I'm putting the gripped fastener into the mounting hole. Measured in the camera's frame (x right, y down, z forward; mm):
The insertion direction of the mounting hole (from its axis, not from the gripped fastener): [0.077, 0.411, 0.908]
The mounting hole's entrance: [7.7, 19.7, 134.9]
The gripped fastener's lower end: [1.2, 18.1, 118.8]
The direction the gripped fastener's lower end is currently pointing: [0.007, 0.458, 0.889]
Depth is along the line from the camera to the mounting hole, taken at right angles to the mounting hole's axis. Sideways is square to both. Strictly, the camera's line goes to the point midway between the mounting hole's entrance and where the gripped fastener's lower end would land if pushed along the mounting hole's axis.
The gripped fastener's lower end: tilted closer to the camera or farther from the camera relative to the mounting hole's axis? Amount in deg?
2.3° closer

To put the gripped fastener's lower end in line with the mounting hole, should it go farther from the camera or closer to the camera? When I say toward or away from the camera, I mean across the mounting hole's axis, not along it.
farther

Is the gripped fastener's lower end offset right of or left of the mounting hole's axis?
left

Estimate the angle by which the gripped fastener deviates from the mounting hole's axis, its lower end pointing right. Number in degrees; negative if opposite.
-4.4
